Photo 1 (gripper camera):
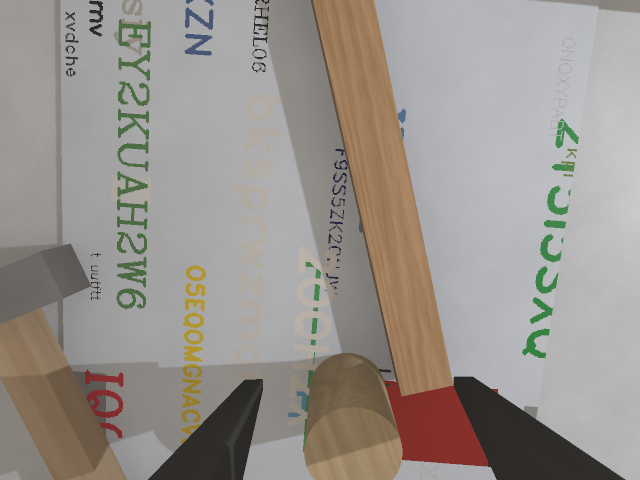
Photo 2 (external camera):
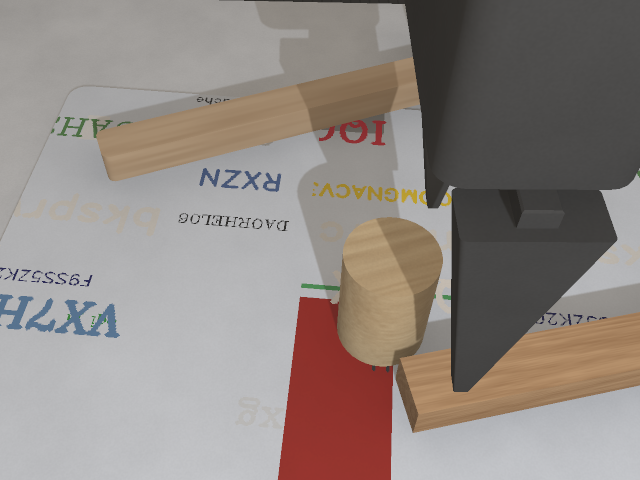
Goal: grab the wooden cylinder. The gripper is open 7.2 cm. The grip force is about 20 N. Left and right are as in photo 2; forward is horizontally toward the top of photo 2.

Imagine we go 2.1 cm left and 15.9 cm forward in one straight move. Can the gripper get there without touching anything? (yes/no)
no
